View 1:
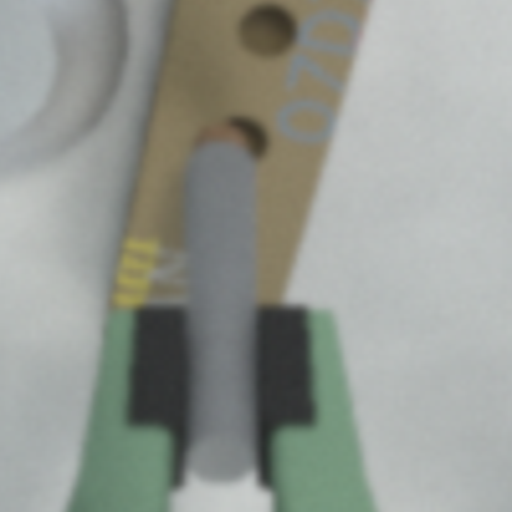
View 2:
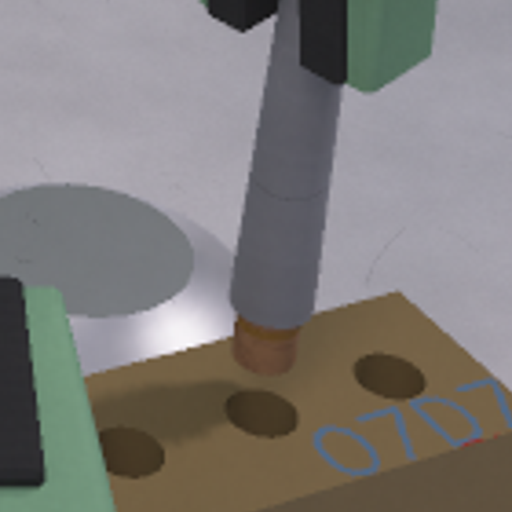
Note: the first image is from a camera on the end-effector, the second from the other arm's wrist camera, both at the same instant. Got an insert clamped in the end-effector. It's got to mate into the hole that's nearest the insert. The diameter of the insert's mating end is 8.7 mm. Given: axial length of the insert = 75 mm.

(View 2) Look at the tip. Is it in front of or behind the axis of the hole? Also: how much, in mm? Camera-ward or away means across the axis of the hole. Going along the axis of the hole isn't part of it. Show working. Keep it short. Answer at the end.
View 2: tip at (263, 356), hole at (261, 413)
View 1: tip at (220, 145), hole at (240, 141)
Let g be the gap along the axis, d the offset away from view 2's camera, and s the offset to the right in view 2
s ≈ -0.9 mm
In view 2 it looks 7.6 mm out along the axis: 0.77 g + 0.63 d = 7.6
In view 1 it looks 0.4 mm out along the axis: 0.48 g - 0.72 d - 0.51 s = 0.4
Solving: g = 6.3 mm, d = 4.3 mm
Answer: 4.3 mm behind
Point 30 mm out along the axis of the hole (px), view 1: (243, 236)
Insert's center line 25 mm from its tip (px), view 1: (221, 225)
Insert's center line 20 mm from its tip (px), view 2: (281, 236)
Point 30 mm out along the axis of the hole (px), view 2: (289, 232)
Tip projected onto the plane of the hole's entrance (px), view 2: (257, 392)
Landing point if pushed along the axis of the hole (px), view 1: (220, 127)

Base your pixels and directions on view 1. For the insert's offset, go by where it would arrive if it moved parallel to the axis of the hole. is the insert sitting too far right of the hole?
no

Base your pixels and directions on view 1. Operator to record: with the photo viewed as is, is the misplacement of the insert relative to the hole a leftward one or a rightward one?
Leftward
